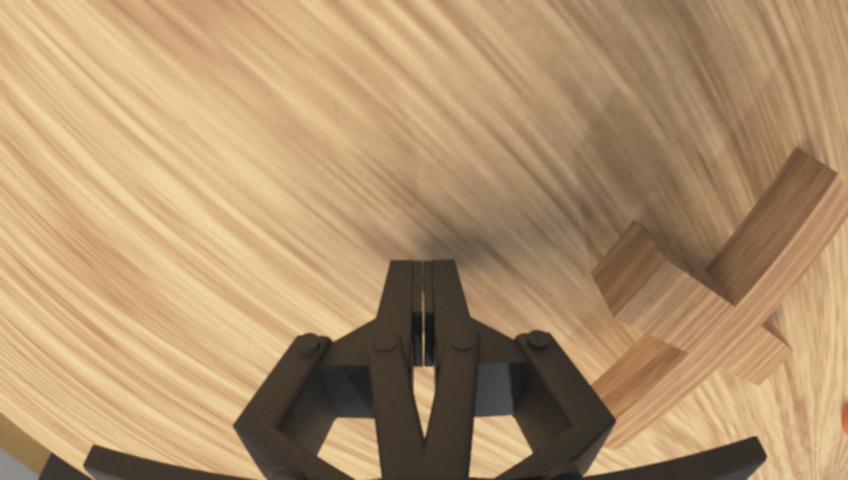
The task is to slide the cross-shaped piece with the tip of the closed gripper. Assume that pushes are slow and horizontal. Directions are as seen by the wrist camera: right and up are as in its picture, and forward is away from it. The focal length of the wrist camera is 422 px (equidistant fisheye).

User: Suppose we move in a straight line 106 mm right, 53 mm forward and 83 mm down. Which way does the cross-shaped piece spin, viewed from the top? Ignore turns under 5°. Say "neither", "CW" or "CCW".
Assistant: CCW

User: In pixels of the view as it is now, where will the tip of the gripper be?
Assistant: (645, 442)

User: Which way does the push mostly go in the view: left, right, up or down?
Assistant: right

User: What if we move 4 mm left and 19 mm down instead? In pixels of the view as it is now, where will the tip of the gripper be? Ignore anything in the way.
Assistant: (409, 354)

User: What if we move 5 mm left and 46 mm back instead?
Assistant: (389, 319)
